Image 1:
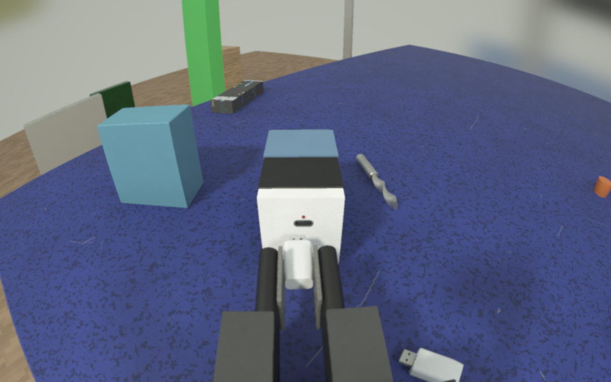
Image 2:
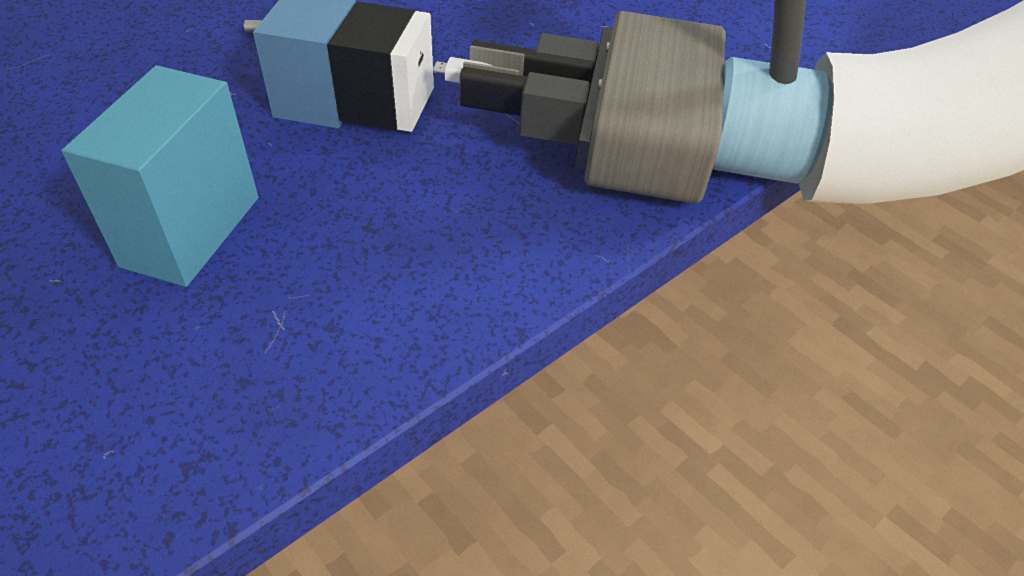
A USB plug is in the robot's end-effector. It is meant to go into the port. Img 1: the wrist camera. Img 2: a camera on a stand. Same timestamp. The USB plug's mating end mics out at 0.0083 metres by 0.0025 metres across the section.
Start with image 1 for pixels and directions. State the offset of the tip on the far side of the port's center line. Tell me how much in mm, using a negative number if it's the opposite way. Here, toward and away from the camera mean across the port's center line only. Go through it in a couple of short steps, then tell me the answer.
Image 1: tip at [297, 236], port at [303, 223]
Image 2: tip at [435, 66], port at [420, 59]
Let g be the gap along the axis, d the offset away from image 1's camera, and s the offset to the right in image 1
s ≈ -3.1 mm
In image 1 it looks 6.4 mm out along the axis: 0.64 g + 0.77 d + 0.01 s = 6.4
In image 2 it looks 8.1 mm out along the axis: 0.96 g + 0.15 d + 0.22 s = 8.1
Solving: g = 9.0 mm, d = 0.9 mm
Answer: 0.9
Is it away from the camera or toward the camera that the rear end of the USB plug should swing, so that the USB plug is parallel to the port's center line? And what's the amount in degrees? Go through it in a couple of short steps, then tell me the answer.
Tip at [297, 236]
30 mm back along its center line: [298, 282]
If it were straight, that would be at [296, 281]
The difference has a component of 1.2 px away from the camera
At about 1.46 px/mm, that's 1.2 / 1.46 = 0.8 mm
Its rear end leans asin(0.8 / 30) = 2° that way, so its tip points toward the camera
Answer: toward, 2°
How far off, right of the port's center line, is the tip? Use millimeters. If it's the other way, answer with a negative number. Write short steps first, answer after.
Tip at [297, 236], port at [303, 223]
Gap along the axis ≈ 9.0 mm
Pushed straight in, it lands at [297, 224]
Its miss has a component of 6.0 px left
Scale that way ≈ 1.91 px/mm
Offset = 6.0 / 1.91 = 3.1 mm
Answer: -3.1
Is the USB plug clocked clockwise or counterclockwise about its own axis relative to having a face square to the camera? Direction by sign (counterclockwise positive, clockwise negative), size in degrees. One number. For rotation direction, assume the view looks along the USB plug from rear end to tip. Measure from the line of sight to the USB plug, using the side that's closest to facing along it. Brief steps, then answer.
Across its tip, its midline runs from [289, 236] to [305, 235]
Square to the camera, that would run from [289, 236] to [305, 235]
So it's rolled about 0°
Answer: 0
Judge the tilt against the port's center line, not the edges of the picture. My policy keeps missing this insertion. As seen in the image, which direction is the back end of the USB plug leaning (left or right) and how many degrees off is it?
Right, 2 degrees
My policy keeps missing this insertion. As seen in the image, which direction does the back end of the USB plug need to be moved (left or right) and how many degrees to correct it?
Left, 2 degrees
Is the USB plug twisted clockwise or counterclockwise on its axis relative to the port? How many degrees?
0°
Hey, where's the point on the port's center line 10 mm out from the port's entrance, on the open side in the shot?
[303, 236]
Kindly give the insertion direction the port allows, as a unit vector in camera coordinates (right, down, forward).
[-0.01, -0.56, 0.83]
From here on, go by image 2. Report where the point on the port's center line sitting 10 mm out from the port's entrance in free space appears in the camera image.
[438, 62]
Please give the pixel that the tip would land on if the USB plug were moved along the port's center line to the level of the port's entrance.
[419, 64]
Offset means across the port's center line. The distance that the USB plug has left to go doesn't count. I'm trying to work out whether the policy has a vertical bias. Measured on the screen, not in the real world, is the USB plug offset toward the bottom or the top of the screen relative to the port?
Bottom
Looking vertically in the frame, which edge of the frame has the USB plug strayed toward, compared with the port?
The bottom edge
